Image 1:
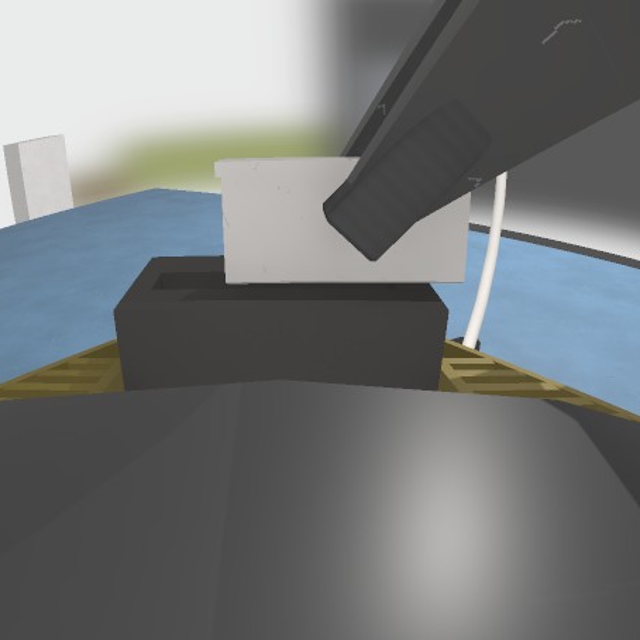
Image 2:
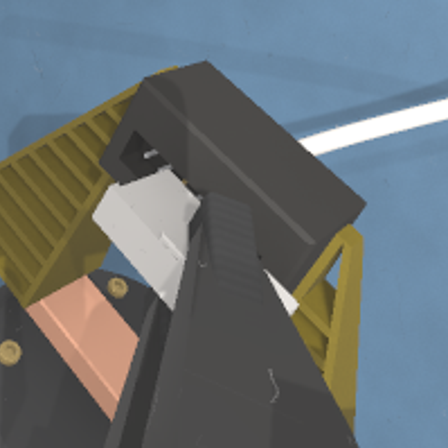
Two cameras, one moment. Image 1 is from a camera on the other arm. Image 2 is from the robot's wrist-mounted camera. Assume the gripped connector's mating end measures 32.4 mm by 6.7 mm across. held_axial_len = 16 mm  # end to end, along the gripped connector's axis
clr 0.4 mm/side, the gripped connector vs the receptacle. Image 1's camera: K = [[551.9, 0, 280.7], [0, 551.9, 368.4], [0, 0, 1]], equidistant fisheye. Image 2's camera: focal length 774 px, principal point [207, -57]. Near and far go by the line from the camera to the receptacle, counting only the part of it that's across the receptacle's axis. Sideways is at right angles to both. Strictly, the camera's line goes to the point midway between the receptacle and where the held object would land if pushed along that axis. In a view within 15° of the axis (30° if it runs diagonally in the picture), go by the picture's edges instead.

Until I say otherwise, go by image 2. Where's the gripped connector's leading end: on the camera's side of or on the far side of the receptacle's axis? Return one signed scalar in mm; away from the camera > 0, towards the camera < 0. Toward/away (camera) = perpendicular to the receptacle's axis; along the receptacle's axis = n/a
-3.5
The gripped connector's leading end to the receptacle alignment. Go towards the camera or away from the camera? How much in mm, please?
3.5 mm away
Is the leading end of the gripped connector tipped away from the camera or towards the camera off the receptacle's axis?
away
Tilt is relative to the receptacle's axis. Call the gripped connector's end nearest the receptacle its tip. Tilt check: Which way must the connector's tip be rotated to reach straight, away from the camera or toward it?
The tip must be rotated 2° toward the camera.
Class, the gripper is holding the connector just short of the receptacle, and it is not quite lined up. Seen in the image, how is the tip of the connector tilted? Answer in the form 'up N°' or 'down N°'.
down 2°
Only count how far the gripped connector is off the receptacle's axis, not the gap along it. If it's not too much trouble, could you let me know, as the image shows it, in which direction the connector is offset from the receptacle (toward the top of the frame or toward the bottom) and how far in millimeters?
Toward the bottom of the frame, 9.2 mm
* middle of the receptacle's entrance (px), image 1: [274, 279]
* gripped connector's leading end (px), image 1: [345, 276]
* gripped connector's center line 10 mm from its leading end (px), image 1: [346, 205]
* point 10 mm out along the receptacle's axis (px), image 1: [273, 208]
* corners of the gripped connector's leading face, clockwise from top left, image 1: [230, 271], [450, 271], [463, 284], [225, 284]
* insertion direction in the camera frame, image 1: [0.00, 0.88, 0.47]
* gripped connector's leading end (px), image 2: [221, 246]
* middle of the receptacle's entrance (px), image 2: [185, 204]
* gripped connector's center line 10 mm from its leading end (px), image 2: [189, 264]
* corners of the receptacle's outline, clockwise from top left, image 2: [134, 129], [262, 257], [241, 287], [118, 158]
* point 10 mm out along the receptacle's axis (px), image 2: [152, 222]
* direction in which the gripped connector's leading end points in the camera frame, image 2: [0.55, 0.02, 0.84]
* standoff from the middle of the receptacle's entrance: 0.6 mm
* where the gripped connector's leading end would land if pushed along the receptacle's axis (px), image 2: [223, 245]
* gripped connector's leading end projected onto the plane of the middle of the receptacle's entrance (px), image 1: [344, 280]
